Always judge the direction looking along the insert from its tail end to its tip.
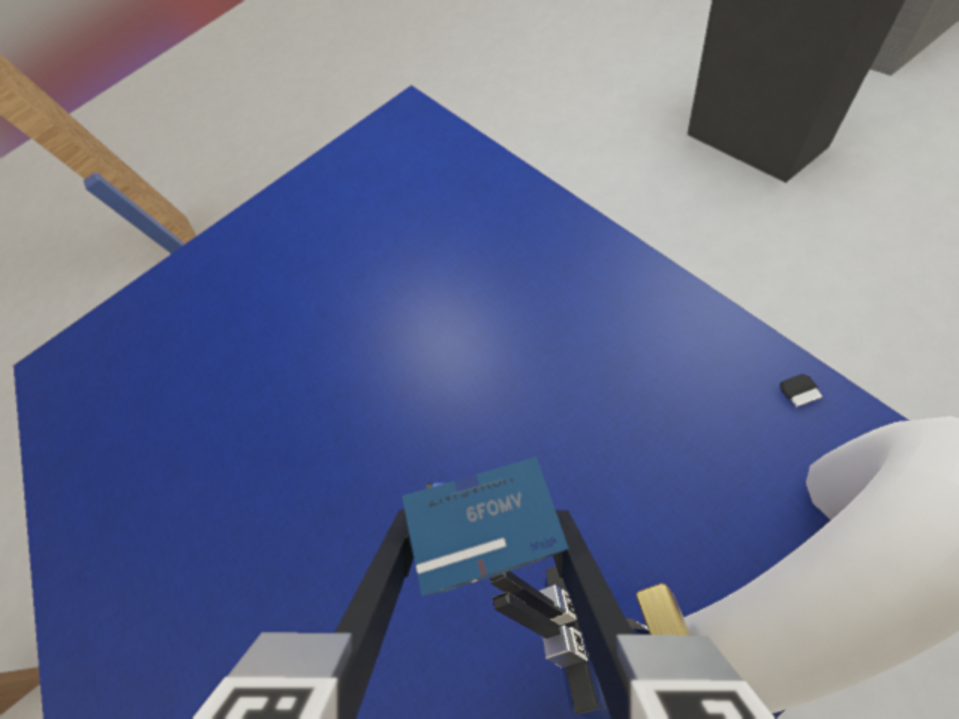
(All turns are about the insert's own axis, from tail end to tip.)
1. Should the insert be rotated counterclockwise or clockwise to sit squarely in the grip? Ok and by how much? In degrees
Clockwise, 16°
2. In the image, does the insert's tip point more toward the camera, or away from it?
Away
